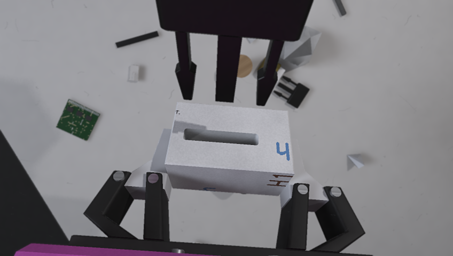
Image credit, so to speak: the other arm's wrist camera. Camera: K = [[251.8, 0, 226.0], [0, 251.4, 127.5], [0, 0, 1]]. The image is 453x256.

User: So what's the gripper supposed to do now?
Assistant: It's lined up and straight, so slide it straight in.

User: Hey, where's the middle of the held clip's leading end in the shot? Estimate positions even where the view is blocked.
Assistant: x=224, y=97

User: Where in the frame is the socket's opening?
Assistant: x=221, y=136

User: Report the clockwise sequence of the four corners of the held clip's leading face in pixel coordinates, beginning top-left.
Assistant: x=184, y=89, x=264, y=95, x=265, y=106, x=182, y=99

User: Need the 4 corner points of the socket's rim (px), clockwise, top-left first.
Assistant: x=184, y=128, x=258, y=133, x=258, y=145, x=182, y=139

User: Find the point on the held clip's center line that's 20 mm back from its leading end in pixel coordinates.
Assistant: x=228, y=54

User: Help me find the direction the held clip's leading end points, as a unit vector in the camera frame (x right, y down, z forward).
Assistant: [-0.06, 0.55, 0.83]

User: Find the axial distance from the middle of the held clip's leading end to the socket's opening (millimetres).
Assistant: 27.7

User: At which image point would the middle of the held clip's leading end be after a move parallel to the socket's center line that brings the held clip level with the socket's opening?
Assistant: x=221, y=136

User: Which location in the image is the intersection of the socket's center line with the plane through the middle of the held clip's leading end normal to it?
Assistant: x=224, y=97
